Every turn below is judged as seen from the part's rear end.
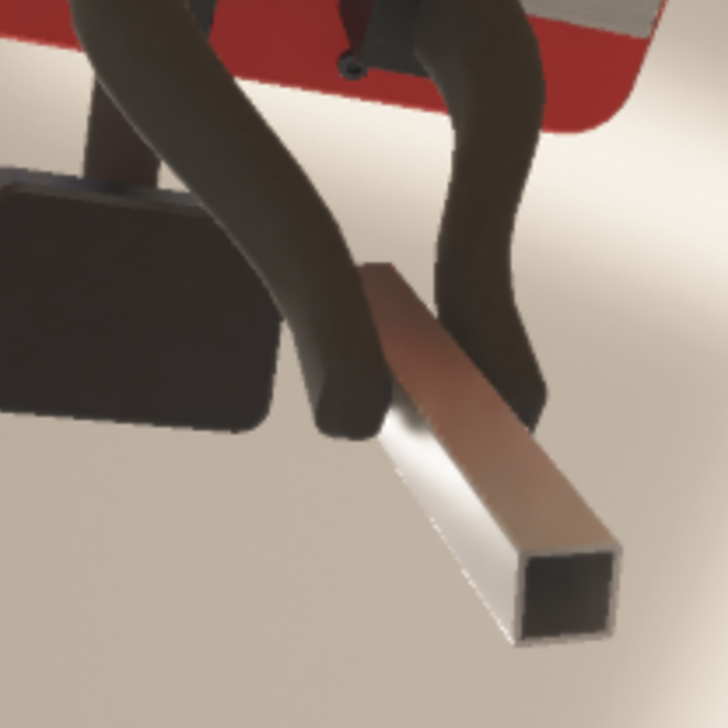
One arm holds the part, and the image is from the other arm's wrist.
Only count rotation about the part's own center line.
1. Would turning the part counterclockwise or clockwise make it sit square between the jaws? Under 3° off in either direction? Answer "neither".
Counterclockwise
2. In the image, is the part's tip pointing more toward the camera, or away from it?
Toward
